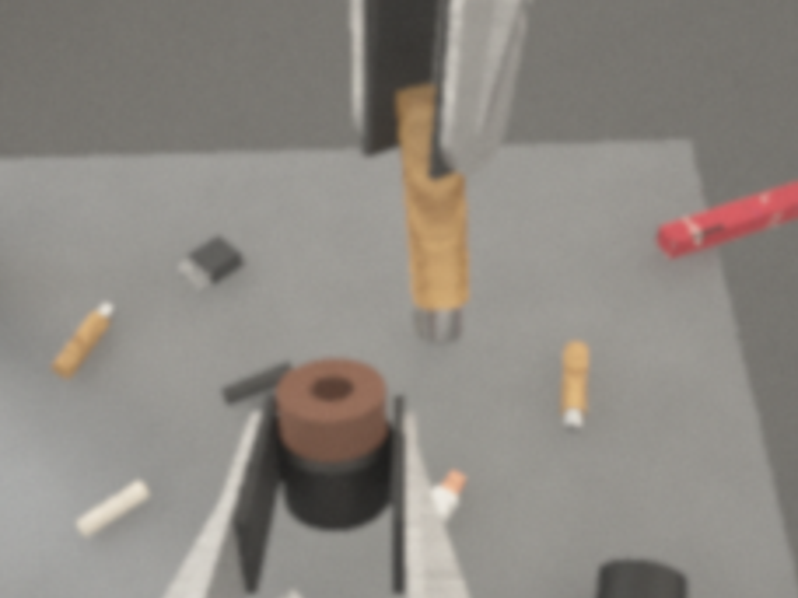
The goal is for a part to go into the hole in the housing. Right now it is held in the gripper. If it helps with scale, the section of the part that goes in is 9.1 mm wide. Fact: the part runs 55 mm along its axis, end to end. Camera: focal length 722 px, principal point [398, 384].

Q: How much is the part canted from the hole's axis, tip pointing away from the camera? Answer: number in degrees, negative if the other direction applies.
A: -4
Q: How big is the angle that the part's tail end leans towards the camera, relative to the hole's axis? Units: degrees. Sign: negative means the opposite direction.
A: -4
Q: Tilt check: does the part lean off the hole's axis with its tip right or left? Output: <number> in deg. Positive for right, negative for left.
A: 5
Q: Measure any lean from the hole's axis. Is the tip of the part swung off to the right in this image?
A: Yes.
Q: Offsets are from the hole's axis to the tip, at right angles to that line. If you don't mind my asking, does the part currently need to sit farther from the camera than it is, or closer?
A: closer
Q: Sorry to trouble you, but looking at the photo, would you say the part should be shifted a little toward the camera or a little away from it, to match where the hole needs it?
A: toward
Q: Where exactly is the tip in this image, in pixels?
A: [443, 335]
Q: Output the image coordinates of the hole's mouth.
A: [331, 387]
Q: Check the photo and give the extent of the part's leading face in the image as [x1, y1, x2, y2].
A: [425, 327, 461, 343]
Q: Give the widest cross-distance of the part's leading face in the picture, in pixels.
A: 36
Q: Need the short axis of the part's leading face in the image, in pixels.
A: 16
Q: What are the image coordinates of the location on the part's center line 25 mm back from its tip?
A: [437, 233]
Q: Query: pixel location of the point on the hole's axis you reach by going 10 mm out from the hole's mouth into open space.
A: [329, 348]
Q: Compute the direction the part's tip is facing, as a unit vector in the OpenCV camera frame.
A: [0.08, 0.86, 0.51]
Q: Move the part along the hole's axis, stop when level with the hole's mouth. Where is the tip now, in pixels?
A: [443, 337]
